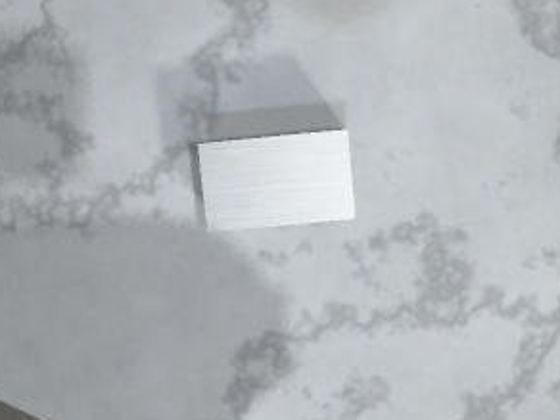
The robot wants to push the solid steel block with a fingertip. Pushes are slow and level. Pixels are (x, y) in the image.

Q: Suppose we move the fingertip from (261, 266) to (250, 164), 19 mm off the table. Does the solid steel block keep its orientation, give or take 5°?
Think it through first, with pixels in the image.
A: In the image, it goes mostly up.
The center of mass is at (278, 178).
The push's line passes left of the center of mass.
Pushing up, left of the center of mass, turns it clockwise.
Answer: No
